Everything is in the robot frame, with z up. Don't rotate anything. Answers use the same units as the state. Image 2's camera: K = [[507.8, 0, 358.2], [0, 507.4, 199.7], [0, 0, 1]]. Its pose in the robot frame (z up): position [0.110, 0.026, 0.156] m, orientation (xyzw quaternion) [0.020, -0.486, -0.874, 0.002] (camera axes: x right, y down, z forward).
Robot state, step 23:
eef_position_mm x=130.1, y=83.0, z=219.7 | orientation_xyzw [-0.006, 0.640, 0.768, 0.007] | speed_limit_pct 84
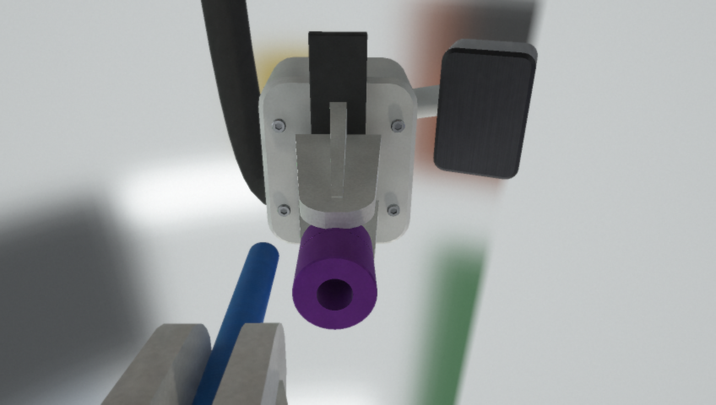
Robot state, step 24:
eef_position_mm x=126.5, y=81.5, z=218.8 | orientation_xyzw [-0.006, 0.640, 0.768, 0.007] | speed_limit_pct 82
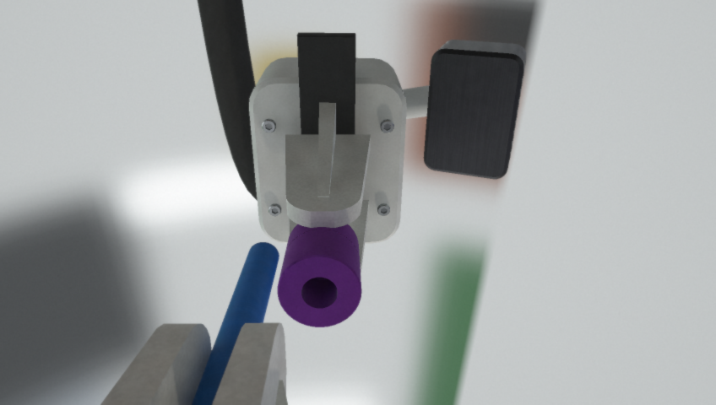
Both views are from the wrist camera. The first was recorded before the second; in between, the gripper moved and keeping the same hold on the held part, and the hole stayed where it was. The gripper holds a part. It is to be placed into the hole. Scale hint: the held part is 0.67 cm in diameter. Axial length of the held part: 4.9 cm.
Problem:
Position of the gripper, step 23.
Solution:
x=130.1, y=83.0, z=219.7
